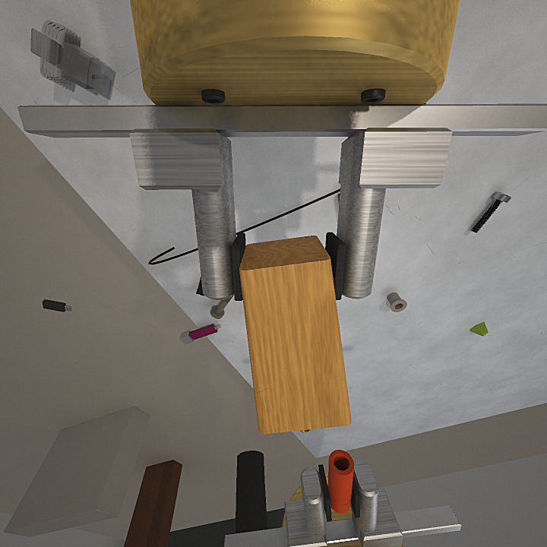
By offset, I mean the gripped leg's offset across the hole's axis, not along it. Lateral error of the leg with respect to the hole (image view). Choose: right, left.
Left
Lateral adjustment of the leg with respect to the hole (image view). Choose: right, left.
Right
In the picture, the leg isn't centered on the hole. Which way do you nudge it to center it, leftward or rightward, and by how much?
Rightward, 16.4 mm
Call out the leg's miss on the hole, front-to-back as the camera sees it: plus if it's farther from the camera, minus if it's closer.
-5.2 mm
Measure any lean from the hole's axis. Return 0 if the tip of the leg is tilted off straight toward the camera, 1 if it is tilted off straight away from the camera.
1
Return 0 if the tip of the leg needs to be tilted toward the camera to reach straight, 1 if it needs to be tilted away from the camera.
0
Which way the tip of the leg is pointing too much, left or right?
It points too much to the right.
